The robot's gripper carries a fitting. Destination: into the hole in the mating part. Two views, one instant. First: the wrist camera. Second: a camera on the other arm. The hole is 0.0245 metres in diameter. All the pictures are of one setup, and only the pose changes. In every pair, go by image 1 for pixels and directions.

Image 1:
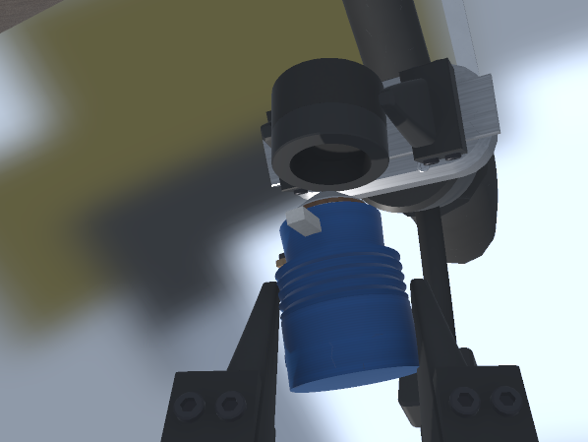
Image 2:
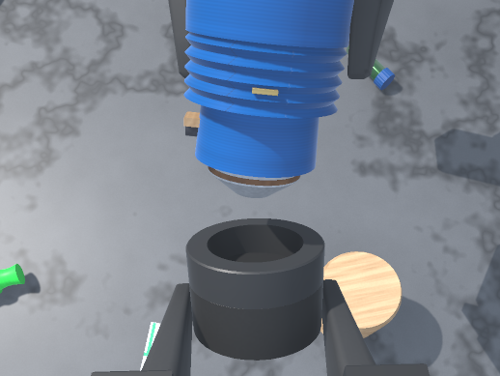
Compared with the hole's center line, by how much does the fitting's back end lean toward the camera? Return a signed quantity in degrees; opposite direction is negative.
+1
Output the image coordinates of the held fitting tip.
(326, 198)
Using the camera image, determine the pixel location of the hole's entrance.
(330, 165)
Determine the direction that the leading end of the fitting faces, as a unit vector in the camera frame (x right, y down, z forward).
[-0.16, -0.94, 0.29]

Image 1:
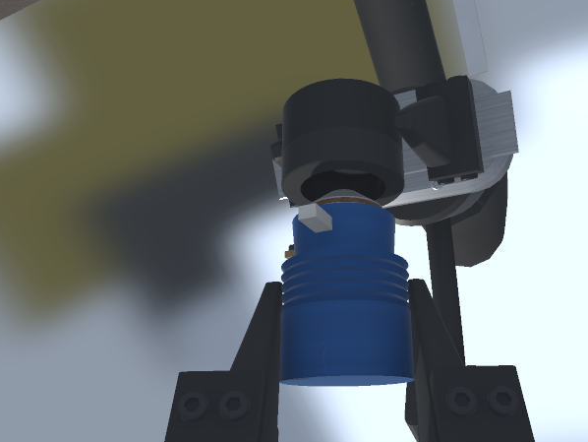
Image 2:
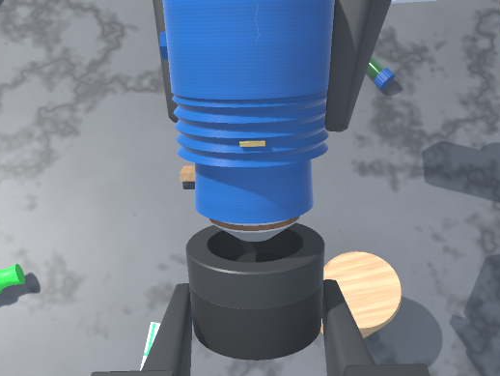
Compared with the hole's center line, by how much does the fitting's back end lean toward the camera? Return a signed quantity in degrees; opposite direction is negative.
0
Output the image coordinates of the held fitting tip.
(343, 196)
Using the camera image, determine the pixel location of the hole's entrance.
(343, 189)
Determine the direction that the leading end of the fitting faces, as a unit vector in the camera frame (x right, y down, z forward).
[-0.02, -0.96, 0.27]

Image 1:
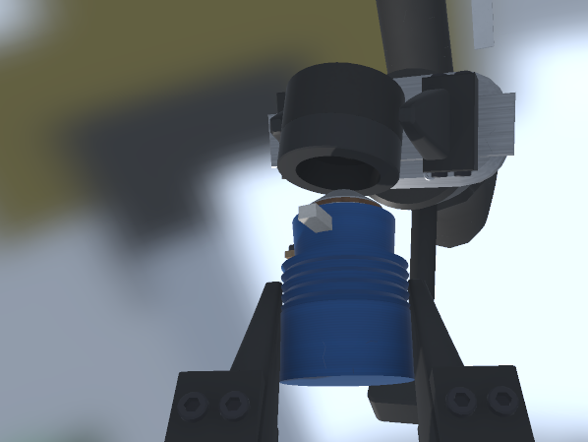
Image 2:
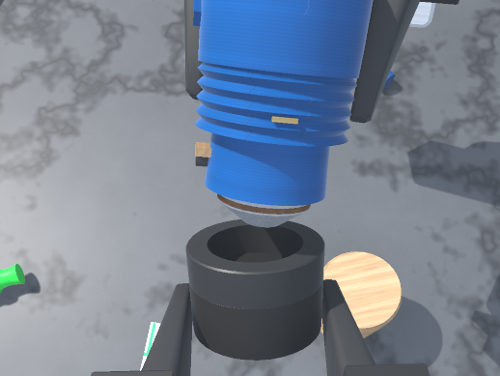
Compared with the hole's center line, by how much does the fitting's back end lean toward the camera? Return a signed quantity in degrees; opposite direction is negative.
+5
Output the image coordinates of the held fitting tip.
(343, 196)
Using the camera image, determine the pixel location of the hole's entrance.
(338, 174)
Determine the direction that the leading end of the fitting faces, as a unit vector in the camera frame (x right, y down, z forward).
[-0.02, -0.96, 0.27]
